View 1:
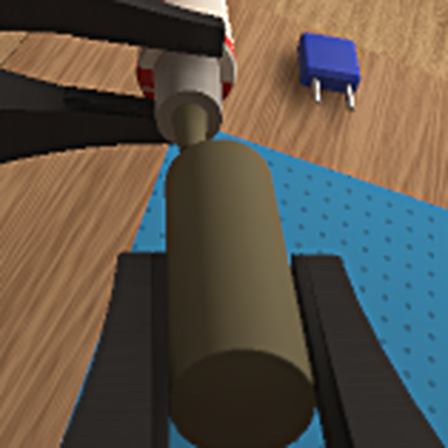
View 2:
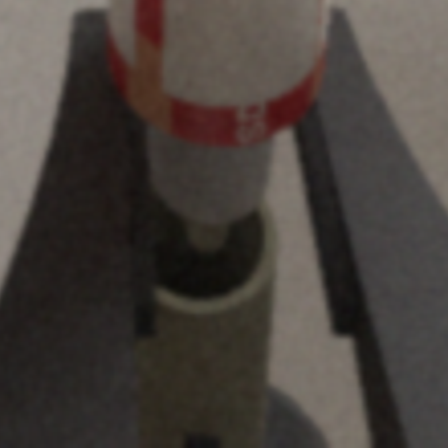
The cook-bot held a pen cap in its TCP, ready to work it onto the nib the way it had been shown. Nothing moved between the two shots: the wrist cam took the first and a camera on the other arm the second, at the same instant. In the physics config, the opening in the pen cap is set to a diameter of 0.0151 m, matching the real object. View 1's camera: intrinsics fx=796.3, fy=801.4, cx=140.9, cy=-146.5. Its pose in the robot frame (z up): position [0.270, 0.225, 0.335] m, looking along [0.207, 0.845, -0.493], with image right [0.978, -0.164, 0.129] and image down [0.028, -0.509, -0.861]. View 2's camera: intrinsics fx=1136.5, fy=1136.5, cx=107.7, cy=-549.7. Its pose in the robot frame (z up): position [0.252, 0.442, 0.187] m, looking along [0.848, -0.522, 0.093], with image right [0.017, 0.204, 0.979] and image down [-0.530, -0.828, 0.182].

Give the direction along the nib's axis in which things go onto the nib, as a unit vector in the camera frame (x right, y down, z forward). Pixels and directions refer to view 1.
[0.02, -0.31, 0.95]
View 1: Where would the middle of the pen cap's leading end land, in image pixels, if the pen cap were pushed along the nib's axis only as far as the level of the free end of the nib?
(215, 159)
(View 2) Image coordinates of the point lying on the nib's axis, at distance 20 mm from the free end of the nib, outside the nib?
(200, 358)
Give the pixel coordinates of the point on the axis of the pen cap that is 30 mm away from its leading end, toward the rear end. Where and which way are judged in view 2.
(188, 406)
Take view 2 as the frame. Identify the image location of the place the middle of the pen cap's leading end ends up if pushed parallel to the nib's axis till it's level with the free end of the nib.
(197, 192)
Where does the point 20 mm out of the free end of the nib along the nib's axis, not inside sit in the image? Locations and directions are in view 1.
(197, 243)
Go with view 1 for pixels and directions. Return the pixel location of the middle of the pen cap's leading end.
(218, 182)
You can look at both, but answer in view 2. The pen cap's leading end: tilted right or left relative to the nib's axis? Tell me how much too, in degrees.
0 degrees
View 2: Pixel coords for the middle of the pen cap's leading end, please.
(196, 229)
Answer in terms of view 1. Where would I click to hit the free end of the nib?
(191, 154)
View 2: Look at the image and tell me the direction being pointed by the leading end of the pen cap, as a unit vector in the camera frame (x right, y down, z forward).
[0.00, -0.94, -0.35]
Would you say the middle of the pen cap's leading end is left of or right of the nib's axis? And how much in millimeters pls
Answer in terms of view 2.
Left, 1.1 mm
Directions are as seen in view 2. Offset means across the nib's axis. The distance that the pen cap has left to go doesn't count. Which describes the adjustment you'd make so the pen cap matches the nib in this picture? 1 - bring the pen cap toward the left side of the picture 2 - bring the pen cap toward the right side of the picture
2
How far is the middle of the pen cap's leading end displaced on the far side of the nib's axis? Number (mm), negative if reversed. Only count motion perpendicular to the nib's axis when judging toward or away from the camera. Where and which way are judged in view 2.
4.2
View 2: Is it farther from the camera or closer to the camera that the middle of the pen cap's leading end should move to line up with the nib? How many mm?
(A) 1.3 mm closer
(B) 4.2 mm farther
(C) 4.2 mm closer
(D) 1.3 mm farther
C
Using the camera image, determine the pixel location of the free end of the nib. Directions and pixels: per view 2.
(206, 231)
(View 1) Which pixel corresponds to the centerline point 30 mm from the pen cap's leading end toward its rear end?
(235, 342)
